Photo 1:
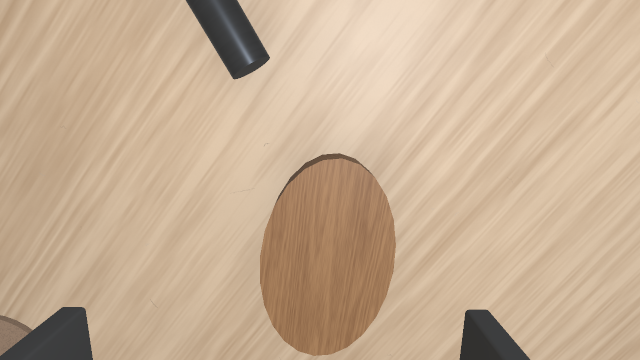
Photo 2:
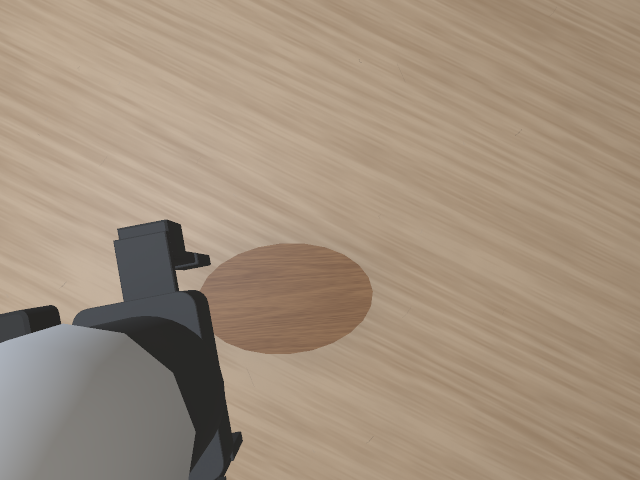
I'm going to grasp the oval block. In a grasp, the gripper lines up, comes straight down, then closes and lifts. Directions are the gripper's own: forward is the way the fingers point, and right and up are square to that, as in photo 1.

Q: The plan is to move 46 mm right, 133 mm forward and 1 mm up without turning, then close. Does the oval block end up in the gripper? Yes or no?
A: No

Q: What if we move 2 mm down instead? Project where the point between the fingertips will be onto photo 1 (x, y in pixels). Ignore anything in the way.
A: [277, 341]

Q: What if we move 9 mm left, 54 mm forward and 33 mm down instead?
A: [270, 320]

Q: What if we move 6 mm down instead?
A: [277, 355]

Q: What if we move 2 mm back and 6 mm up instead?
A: [276, 321]
